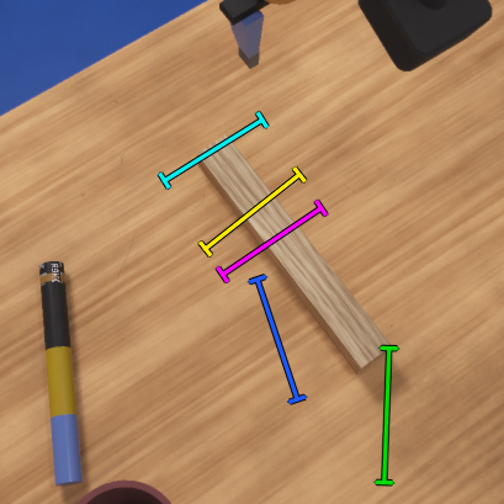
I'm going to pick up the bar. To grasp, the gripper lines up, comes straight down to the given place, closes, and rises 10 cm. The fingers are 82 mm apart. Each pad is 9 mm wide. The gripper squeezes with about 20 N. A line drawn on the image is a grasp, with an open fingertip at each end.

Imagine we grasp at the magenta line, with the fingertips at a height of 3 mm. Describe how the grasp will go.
It's held firmly, and lifts cleanly.
